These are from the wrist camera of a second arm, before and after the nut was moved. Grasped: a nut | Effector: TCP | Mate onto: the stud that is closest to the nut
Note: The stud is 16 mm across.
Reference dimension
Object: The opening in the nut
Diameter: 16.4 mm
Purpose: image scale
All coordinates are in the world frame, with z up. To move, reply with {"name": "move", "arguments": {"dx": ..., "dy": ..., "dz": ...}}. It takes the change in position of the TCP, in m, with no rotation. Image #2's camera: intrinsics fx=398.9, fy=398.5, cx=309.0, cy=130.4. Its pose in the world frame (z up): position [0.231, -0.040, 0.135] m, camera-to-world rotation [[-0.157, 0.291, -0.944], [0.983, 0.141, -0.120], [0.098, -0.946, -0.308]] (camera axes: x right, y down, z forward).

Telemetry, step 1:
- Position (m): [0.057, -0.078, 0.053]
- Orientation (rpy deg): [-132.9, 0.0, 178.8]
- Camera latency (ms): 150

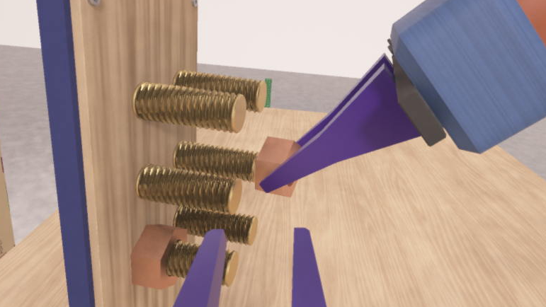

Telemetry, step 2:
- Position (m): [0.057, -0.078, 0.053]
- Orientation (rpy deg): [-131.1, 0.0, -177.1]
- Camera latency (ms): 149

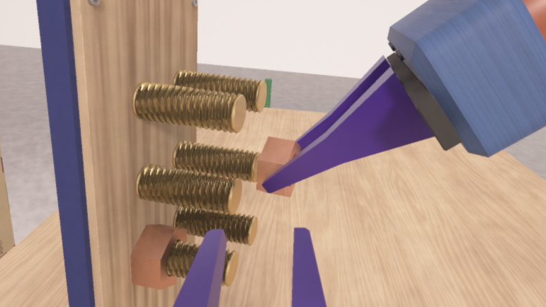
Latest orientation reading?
[-131.1, 0.0, -177.1]
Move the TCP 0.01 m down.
{"name": "move", "arguments": {"dx": 0.000, "dy": 0.000, "dz": -0.010}}
